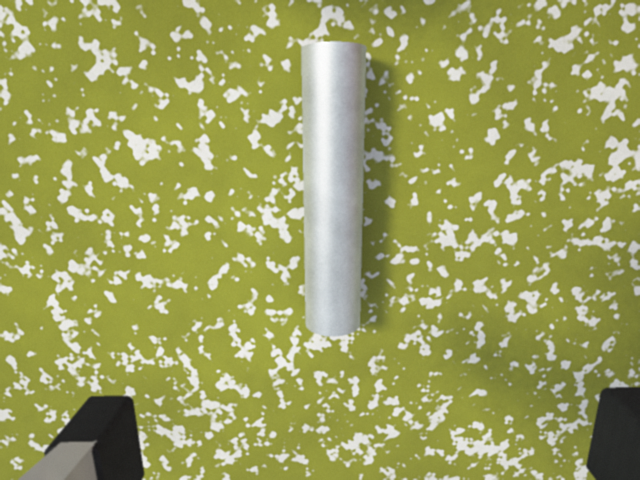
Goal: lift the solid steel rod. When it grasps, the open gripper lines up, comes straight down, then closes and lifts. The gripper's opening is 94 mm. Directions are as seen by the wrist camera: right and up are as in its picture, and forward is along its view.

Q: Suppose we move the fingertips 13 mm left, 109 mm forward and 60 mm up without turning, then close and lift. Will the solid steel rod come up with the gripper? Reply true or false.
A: true

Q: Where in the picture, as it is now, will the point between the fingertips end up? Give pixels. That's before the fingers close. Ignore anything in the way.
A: [314, 196]

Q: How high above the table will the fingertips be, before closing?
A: 7 mm
